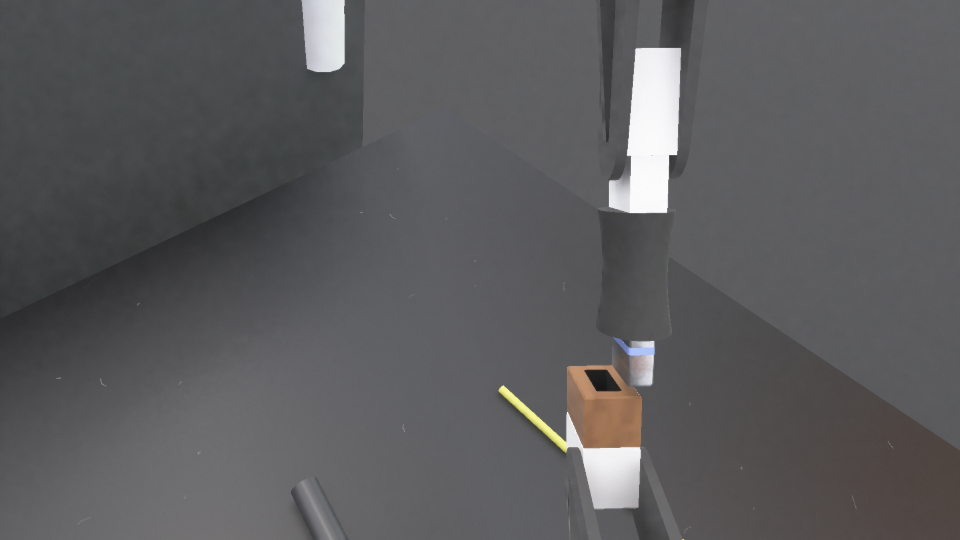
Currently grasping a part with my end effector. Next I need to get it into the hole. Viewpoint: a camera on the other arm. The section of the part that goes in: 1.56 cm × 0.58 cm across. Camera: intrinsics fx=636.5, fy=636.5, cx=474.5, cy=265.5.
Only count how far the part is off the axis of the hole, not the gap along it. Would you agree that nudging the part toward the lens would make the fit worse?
Yes
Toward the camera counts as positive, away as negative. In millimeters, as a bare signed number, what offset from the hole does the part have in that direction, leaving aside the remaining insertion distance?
6.4
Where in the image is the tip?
[631, 375]
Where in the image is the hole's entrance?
[602, 379]
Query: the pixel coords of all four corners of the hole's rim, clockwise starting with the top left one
[583, 369], [606, 369], [622, 391], [596, 391]
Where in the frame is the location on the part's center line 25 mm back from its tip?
[634, 269]
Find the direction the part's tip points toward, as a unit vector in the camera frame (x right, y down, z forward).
[0.01, 0.99, 0.16]
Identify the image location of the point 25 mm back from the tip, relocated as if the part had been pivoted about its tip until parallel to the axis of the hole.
[634, 269]
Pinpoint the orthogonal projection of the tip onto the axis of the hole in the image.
[602, 365]
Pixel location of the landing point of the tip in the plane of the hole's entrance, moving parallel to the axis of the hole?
[631, 391]
